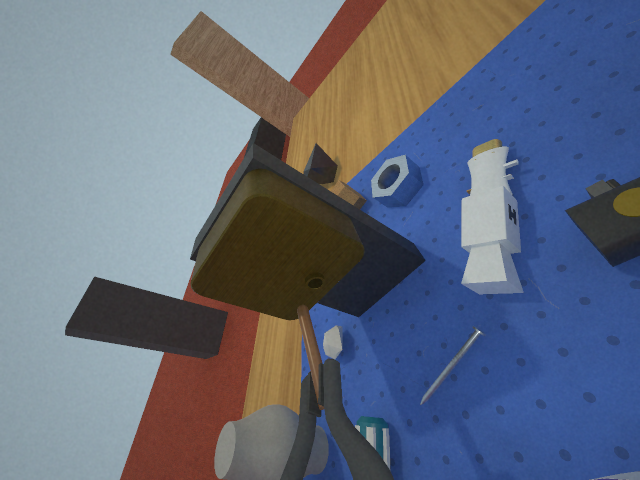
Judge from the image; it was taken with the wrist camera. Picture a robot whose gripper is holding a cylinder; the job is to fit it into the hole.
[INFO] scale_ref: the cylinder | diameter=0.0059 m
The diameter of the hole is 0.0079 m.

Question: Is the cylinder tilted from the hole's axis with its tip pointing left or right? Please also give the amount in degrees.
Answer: 4° left

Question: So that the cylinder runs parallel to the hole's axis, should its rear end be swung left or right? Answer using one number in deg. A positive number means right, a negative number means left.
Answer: -4

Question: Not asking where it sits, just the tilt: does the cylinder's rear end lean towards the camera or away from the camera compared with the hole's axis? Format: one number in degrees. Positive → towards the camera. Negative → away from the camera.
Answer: -4

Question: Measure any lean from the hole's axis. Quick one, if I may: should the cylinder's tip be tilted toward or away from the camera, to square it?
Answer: Away

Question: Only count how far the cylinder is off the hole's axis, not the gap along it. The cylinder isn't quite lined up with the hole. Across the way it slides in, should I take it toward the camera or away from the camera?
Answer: toward

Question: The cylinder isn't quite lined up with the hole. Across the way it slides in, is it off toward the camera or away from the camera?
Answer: away

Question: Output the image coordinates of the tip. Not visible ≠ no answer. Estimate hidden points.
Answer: (301, 305)

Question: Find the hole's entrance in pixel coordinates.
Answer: (315, 283)

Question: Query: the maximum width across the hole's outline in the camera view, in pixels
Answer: 14

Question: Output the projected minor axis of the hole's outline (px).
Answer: 9

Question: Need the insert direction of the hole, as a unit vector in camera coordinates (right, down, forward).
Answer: [-0.18, -0.62, 0.76]

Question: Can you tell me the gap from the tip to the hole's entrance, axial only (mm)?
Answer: 11.2

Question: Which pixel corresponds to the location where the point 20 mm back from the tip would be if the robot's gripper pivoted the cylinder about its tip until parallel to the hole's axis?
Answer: (307, 341)

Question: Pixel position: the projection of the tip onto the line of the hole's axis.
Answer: (319, 300)

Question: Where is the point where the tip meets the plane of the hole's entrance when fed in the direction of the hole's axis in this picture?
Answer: (298, 289)
